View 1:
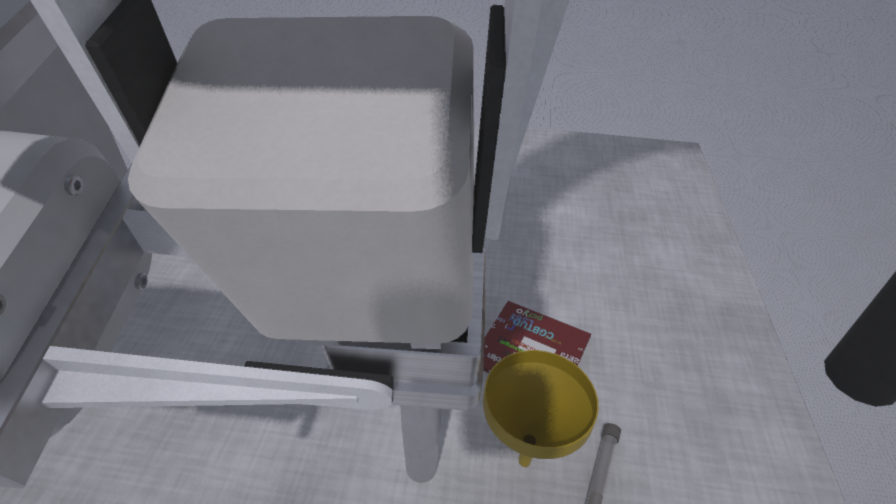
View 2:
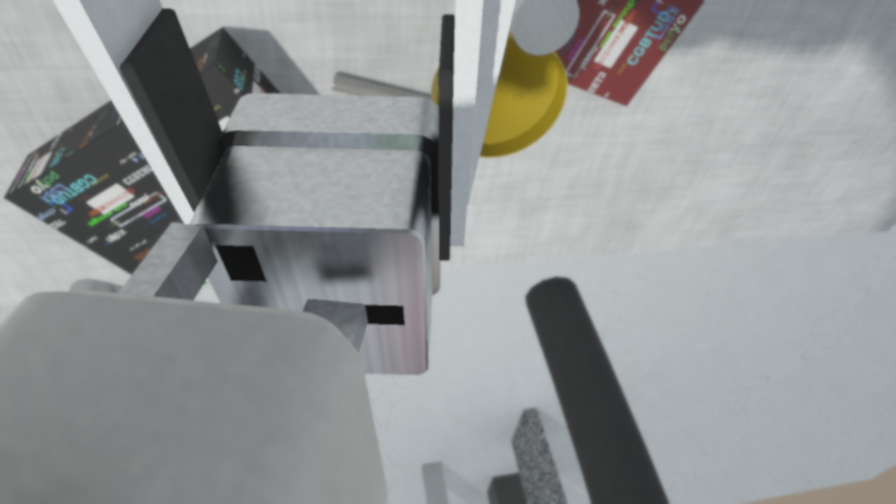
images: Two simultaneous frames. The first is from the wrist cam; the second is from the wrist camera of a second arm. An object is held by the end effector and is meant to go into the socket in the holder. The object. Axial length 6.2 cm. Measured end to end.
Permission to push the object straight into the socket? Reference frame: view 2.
Not yet. Tilt the object's rear end 7° to the right, pivoting on its tip. Move the object 5.5 mm to the right and 3.8 mm away from the viewer. Then push it straight in.
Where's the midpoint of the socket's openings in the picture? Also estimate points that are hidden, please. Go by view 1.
(407, 291)
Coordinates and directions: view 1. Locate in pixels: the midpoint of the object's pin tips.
(382, 300)
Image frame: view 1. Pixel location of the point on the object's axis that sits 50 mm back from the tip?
(330, 154)
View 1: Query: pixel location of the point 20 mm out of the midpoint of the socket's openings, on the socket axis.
(404, 240)
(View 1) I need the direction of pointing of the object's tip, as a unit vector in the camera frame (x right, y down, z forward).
[0.05, 0.51, 0.86]
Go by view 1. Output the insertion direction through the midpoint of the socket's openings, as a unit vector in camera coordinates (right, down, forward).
[-0.02, 0.59, 0.81]
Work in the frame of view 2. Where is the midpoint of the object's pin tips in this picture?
(287, 303)
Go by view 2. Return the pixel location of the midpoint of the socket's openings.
(324, 313)
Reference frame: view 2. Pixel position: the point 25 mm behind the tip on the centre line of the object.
(207, 479)
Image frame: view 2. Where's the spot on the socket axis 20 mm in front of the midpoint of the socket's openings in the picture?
(296, 443)
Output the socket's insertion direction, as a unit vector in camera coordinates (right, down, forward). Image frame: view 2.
[0.02, -0.74, 0.68]
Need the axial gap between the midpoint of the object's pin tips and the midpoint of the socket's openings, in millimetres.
2.2 mm
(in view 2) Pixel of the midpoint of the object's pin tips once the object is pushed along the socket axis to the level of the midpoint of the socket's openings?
(290, 291)
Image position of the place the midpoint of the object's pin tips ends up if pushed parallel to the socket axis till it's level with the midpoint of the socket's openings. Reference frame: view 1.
(382, 305)
